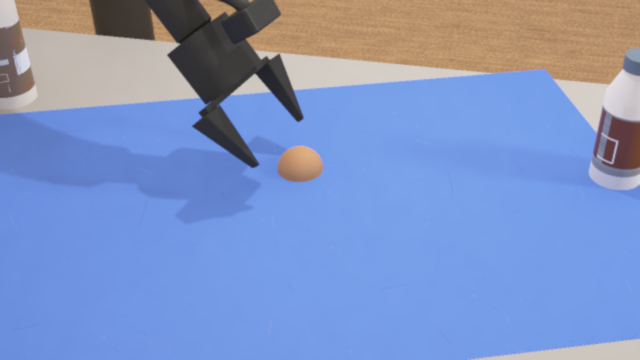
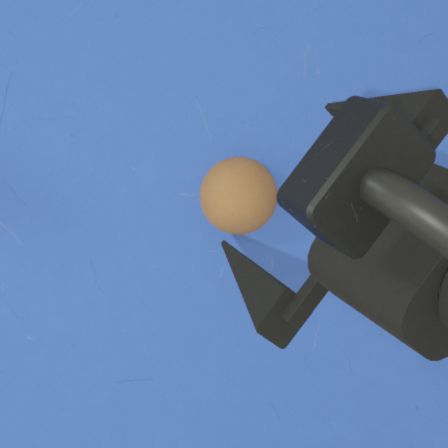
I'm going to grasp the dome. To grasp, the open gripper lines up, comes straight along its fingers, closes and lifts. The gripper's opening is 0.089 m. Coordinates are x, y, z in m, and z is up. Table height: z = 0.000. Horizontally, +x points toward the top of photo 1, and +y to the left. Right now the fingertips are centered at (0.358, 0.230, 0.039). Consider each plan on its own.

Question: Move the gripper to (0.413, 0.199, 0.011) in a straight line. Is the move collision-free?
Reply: No.

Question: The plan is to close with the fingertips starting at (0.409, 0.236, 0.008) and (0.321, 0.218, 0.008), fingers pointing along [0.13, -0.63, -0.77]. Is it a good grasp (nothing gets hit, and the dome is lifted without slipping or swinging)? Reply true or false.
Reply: false
